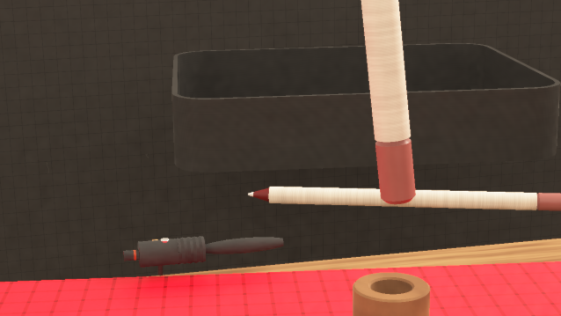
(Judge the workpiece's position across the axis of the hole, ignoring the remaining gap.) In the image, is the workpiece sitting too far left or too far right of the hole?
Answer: Right

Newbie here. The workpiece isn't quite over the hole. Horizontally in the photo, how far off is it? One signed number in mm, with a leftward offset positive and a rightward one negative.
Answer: -1.2 mm

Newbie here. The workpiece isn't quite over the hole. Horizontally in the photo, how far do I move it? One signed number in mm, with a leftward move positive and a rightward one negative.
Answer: +1.2 mm

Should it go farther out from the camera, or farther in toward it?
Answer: Farther in toward the camera, 5.2 mm.

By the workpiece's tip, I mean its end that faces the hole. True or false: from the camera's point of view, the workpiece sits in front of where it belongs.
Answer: False

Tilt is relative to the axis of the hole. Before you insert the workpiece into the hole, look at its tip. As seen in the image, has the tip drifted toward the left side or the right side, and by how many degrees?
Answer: The right side, 6 degrees

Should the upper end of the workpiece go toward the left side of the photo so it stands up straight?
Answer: No

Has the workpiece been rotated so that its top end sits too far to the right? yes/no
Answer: no
